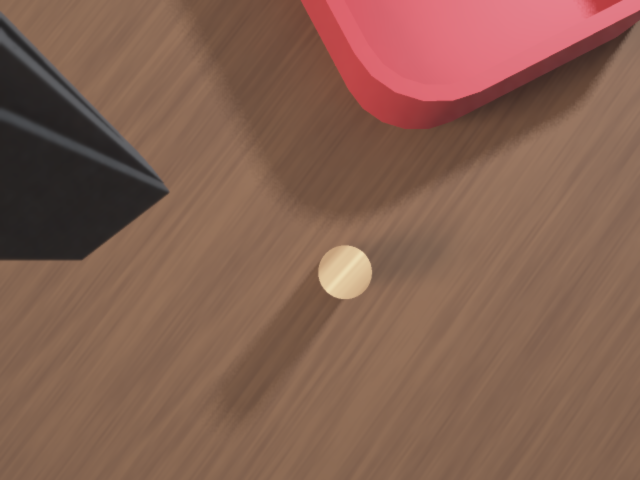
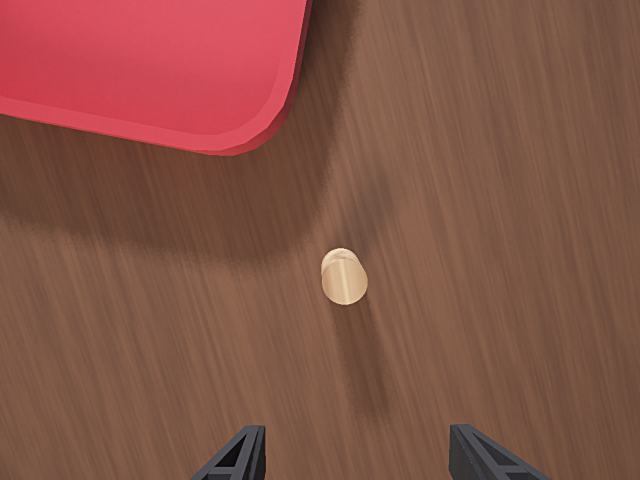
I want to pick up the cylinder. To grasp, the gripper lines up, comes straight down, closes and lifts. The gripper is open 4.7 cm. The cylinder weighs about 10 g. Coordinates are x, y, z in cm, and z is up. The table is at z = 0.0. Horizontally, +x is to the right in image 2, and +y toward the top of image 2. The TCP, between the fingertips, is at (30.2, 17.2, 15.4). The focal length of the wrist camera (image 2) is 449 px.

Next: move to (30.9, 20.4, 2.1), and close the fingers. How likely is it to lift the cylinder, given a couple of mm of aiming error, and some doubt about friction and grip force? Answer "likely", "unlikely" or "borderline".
borderline

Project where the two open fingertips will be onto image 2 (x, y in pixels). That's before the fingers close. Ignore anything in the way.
(306, 252) and (392, 252)

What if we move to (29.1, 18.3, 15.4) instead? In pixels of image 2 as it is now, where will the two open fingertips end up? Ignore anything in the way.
(222, 408) and (407, 408)

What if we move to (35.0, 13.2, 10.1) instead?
(406, 465) and (528, 465)
